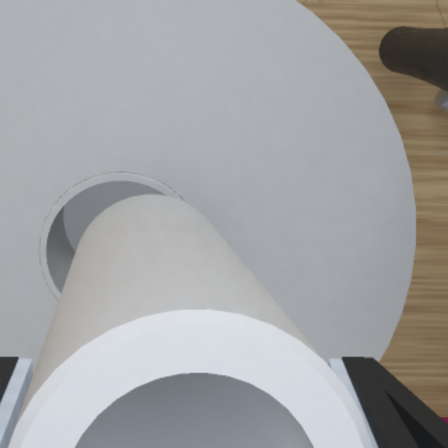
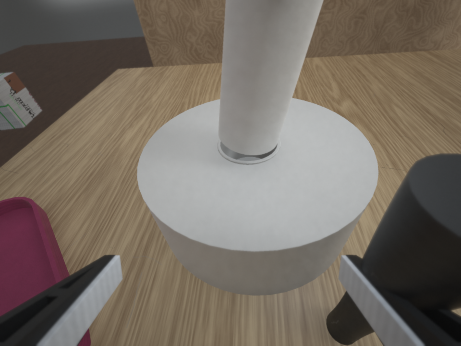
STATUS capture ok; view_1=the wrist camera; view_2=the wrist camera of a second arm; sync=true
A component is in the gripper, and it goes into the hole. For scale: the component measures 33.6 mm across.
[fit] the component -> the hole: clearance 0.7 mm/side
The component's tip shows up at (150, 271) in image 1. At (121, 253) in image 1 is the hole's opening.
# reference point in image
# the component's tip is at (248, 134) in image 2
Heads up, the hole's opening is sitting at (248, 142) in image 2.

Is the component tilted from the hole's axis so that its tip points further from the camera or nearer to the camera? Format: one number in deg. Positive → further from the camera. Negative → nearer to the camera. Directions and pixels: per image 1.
10
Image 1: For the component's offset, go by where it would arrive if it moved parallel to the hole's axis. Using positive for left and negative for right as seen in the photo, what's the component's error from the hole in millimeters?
-7 mm
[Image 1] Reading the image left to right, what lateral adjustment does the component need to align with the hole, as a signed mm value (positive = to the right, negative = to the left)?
-7 mm
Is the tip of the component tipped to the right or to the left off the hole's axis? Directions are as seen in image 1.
left
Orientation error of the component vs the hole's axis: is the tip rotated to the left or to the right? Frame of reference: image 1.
left
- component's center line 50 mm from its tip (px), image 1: (165, 353)
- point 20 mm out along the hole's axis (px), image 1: (114, 289)
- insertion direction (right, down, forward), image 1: [-0.02, -0.16, 0.99]
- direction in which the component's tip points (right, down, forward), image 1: [-0.09, 0.00, 1.00]
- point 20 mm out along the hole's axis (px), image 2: (247, 112)
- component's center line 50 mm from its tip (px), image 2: (267, 32)
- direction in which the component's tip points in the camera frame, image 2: [-0.09, 0.66, 0.74]
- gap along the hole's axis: 11 mm
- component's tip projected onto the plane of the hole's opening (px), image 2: (248, 149)
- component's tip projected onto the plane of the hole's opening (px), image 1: (151, 253)
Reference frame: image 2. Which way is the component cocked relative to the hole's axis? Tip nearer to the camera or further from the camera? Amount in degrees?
further, 4°
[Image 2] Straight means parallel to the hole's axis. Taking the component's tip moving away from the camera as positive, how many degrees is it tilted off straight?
4°
